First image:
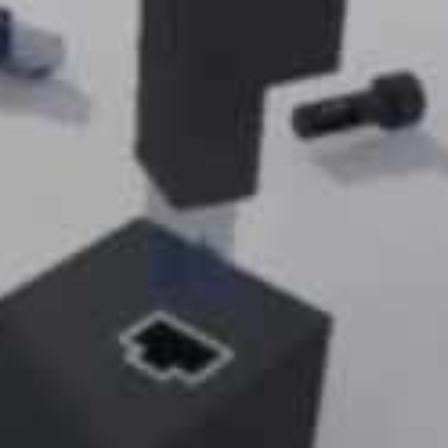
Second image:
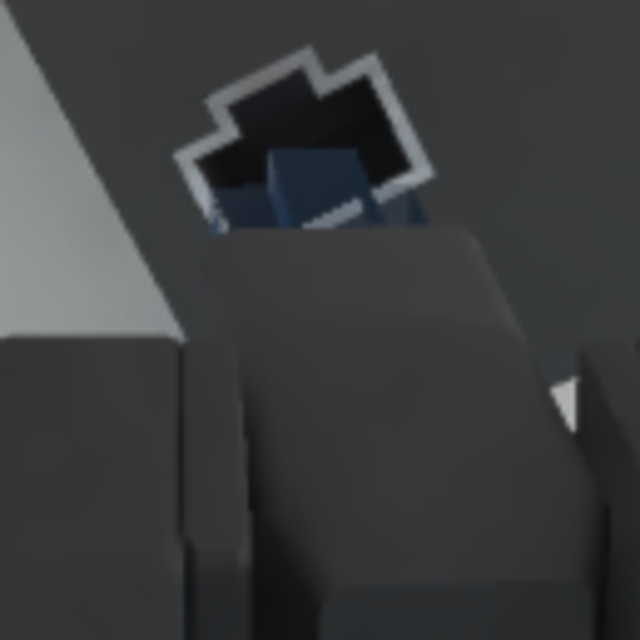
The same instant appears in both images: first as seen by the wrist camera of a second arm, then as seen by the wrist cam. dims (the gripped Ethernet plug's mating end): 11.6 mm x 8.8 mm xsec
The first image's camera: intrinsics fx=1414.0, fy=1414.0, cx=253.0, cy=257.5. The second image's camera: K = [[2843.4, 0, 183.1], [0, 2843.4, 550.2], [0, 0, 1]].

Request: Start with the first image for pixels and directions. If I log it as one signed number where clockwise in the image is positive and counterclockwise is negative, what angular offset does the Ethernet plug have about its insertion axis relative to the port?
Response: 27°

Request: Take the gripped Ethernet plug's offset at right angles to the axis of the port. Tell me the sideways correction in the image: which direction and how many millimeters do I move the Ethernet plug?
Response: Left, 1.0 mm

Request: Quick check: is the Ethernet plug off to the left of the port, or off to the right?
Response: It's off to the right.

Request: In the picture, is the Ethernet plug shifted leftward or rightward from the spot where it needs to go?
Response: It's shifted rightward.
